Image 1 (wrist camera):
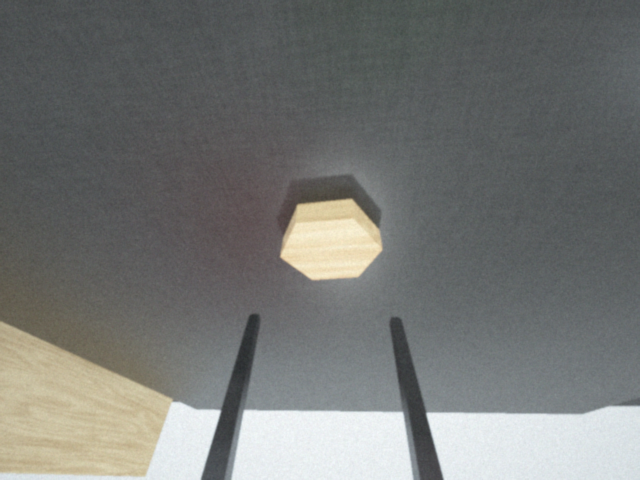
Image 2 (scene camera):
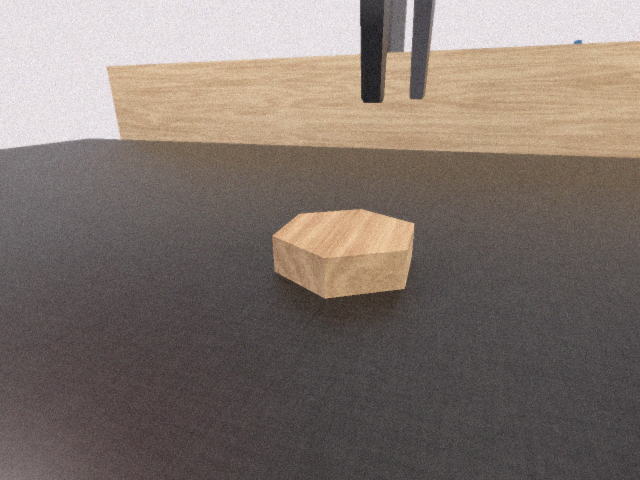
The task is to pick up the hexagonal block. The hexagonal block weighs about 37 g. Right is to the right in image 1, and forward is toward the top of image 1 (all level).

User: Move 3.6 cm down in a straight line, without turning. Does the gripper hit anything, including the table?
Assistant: No.
